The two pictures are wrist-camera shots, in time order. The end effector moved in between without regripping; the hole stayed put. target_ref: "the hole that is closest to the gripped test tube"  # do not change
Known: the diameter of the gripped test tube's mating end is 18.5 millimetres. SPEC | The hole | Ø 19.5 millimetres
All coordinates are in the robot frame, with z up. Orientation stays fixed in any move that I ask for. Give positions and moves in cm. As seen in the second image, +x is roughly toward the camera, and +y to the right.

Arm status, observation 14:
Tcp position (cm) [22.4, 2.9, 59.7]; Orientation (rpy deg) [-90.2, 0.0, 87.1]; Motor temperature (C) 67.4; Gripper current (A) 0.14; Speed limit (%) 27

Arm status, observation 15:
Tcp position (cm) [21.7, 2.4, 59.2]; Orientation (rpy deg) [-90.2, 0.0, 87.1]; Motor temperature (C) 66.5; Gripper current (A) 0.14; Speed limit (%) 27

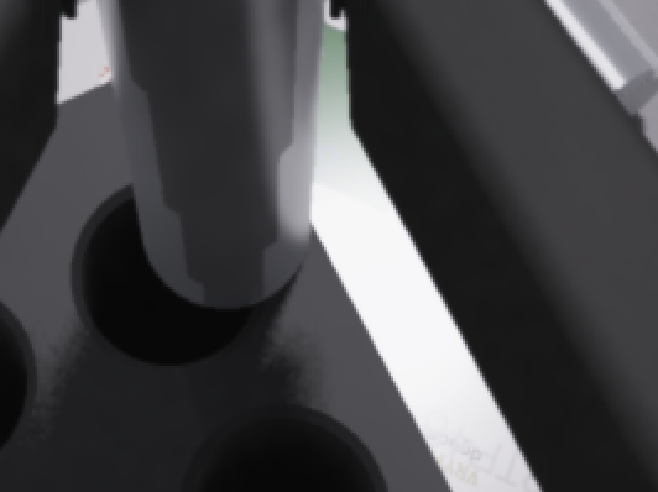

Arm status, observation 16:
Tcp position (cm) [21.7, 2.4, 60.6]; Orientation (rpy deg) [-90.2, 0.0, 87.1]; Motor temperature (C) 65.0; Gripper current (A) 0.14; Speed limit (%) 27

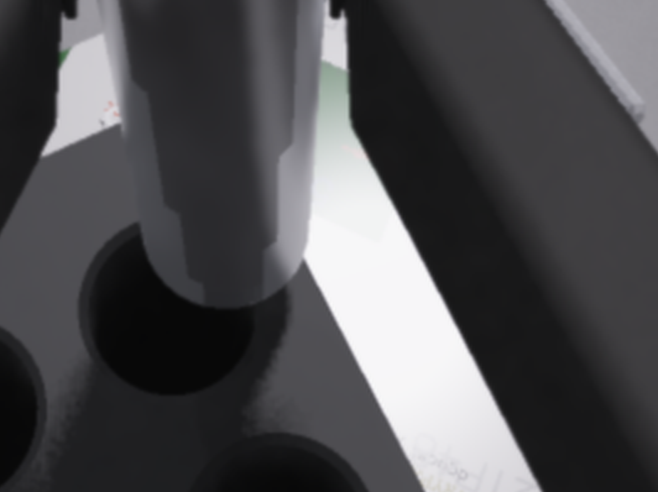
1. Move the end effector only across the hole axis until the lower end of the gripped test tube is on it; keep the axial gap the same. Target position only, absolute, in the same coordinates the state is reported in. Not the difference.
[22.2, 1.8, 60.6]
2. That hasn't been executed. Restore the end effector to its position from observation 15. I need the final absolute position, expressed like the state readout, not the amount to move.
[21.7, 2.4, 59.2]
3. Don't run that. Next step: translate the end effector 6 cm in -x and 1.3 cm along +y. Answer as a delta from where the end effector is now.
[-6.0, 1.3, 0.0]
